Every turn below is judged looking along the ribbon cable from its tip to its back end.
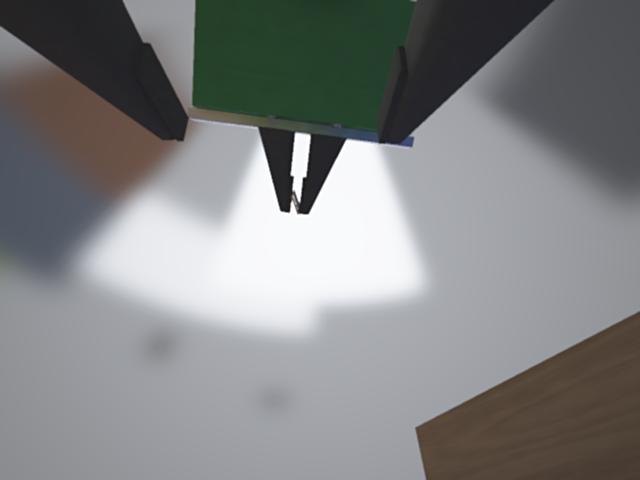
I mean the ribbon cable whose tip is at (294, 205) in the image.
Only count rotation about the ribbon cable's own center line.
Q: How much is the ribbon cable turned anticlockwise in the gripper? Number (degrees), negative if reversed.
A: +25
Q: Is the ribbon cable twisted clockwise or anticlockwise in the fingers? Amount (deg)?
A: Anticlockwise, 25°
